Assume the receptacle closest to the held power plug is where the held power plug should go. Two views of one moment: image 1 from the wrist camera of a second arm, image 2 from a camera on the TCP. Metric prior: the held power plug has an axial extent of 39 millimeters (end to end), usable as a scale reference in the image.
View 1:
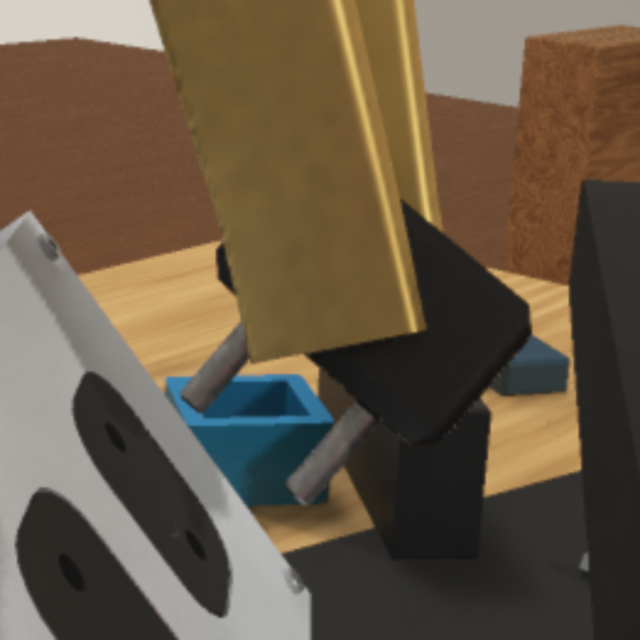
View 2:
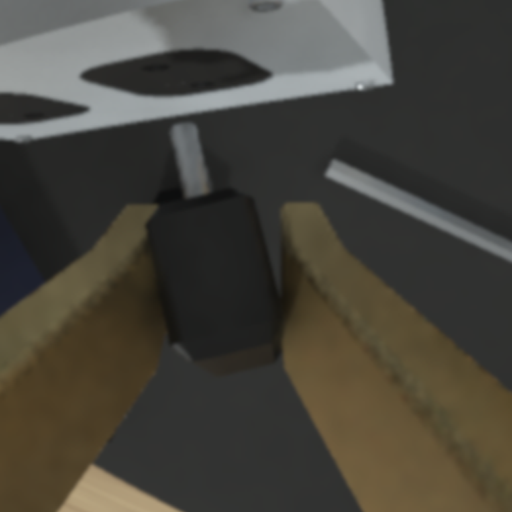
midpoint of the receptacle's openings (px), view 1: x=155, y=491
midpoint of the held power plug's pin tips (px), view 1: x=241, y=451
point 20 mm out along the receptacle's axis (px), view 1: x=277, y=415
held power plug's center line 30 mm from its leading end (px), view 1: x=385, y=282
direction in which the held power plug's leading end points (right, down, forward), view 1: [-0.65, 0.76, -0.01]
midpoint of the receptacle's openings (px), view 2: x=181, y=76
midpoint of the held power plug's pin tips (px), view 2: x=190, y=149
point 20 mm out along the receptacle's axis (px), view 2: x=189, y=186
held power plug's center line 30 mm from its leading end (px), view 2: x=227, y=309
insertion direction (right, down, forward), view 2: [-0.08, -0.99, 0.08]
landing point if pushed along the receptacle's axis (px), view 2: x=184, y=78
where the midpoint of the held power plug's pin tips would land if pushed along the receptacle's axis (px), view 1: x=162, y=501
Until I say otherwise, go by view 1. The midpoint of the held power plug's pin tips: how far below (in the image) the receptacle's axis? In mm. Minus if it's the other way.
1.5
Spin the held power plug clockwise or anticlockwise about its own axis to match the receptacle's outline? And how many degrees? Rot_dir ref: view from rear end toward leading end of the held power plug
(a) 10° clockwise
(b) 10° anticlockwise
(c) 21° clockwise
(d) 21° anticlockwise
d
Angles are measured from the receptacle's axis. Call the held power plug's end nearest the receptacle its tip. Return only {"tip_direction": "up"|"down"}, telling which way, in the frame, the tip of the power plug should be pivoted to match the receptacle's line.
{"tip_direction": "up"}
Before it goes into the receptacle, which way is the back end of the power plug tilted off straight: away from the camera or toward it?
The back end is tilted 11° away from the camera.
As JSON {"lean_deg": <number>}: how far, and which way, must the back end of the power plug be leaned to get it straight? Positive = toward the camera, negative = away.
{"lean_deg": 11}
